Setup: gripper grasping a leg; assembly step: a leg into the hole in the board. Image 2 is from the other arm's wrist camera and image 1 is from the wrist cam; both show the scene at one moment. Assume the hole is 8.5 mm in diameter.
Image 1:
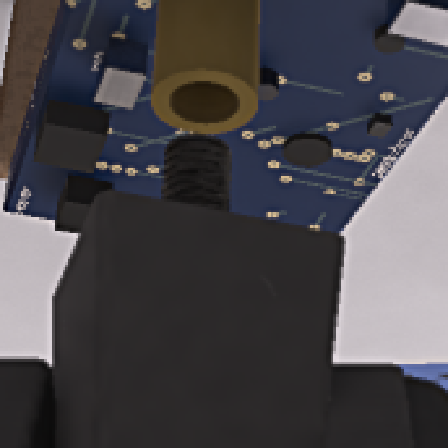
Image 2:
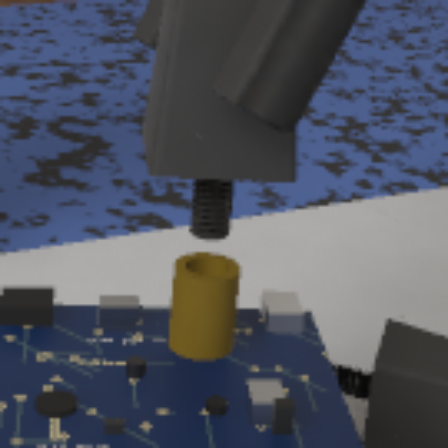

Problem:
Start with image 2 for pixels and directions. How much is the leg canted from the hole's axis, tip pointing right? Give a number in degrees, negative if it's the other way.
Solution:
0
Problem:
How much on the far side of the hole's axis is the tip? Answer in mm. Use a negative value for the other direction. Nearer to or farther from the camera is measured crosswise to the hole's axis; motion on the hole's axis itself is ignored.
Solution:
0.4
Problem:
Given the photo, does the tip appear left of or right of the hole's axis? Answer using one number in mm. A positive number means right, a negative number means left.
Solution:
-0.2
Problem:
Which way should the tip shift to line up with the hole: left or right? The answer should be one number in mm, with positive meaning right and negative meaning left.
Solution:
0.2
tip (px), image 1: (198, 150)
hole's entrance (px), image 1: (204, 103)
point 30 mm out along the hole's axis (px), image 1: (193, 332)
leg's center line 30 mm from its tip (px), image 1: (185, 393)
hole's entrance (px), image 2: (207, 266)
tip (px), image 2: (209, 232)
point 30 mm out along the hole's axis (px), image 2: (220, 118)
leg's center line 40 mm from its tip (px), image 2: (227, 28)
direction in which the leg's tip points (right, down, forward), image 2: [-0.10, 0.94, 0.33]
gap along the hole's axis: 6.8 mm
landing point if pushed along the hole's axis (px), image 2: (206, 265)
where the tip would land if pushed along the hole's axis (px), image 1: (200, 103)
